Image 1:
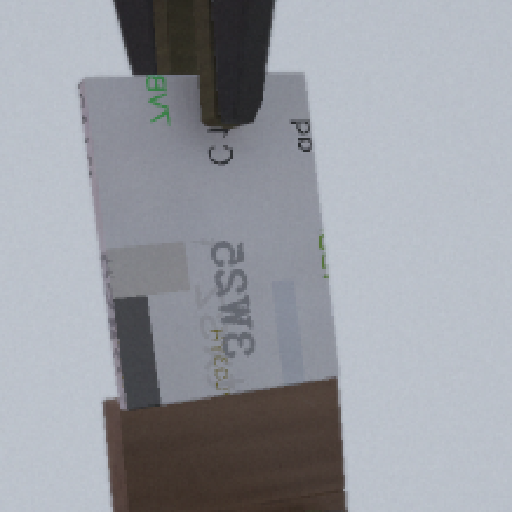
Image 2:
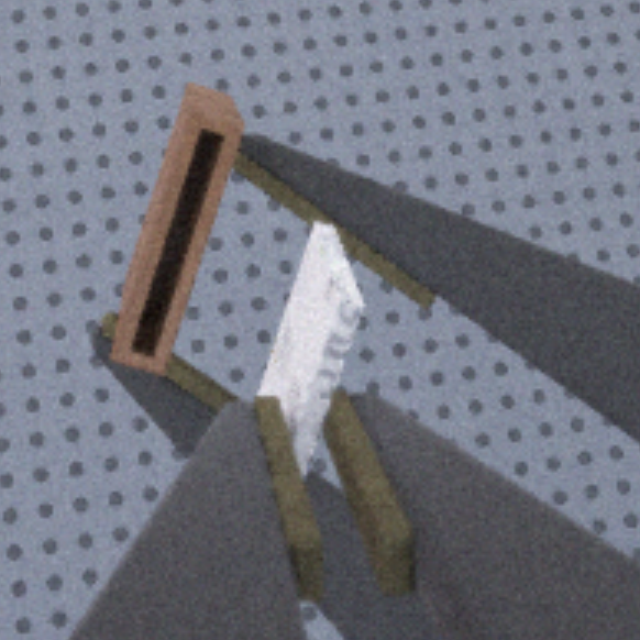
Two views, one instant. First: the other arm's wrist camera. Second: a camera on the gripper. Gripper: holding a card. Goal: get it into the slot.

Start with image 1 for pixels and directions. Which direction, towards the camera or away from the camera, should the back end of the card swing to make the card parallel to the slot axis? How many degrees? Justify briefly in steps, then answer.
If it were straight, the card would be seen about 85° from end-on
It's seen about 86° from end-on
Its back end leans 86 - 85 = 1° away from the camera, so its leading end points towards the camera
Answer: 1° towards
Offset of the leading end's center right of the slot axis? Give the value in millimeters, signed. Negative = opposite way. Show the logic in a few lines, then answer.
Leading end at (233, 393), slot at (222, 387)
Gap along the axis ≈ 0.5 mm
Pushed straight in, it lands at (234, 398)
Its miss has a component of 11.0 px right
Scale that way ≈ 9.15 px/mm
Offset = 11.0 / 9.15 = 1.2 mm
Answer: +1.2
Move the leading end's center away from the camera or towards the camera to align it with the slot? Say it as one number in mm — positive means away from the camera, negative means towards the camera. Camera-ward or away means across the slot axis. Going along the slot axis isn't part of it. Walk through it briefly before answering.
Leading end at (233, 393), slot at (222, 387)
Gap along the axis ≈ 0.5 mm
Pushed straight in, it lands at (234, 398)
Its miss has a component of 12.6 px towards the camera
Scale that way ≈ 0.85 px/mm
Offset = 12.6 / 0.85 = 14.8 mm
Answer: +14.8
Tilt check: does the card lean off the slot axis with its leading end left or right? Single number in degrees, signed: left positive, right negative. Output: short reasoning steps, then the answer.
Leading end at (233, 393)
30 mm back along its center line: (197, 97)
If it were straight, that would be at (210, 94)
The difference has a component of 13.0 px left
At about 10.11 px/mm, that's 13.0 / 10.11 = 1.3 mm
Its back end leans asin(1.3 / 30) = 2° that way, so its leading end points right
Answer: -2
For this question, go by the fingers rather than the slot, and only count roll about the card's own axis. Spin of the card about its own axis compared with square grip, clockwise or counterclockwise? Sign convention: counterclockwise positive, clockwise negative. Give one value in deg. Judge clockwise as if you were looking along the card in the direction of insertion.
-20
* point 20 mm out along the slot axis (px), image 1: (208, 216)
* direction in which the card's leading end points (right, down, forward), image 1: [0.13, 0.99, 0.06]
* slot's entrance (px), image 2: (177, 244)
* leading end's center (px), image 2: (288, 331)
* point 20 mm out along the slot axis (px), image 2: (176, 287)
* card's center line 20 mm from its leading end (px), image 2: (297, 392)
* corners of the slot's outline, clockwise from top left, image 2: (201, 128), (225, 135), (153, 358), (129, 350)
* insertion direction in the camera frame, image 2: [-0.04, -0.15, 0.99]
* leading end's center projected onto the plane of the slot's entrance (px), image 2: (288, 330)
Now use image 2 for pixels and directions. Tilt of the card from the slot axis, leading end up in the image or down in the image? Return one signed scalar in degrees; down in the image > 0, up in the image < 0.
-1
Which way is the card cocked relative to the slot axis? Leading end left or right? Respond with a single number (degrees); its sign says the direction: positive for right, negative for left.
+2
